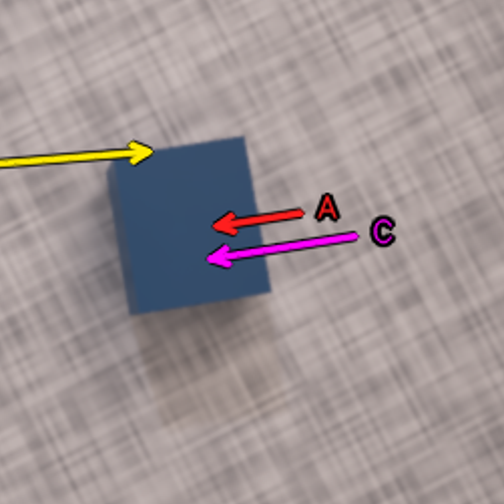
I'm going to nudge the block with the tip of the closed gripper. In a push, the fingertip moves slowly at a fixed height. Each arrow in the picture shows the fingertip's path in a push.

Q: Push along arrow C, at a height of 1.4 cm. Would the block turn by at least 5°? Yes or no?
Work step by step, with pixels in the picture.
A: The push goes from (354, 236) to (211, 258).
In the picture, it goes mostly left.
The center of mass is at (184, 229).
The push's line passes below the center of mass.
Pushing left, below the center of mass, turns it clockwise.
Answer: Yes
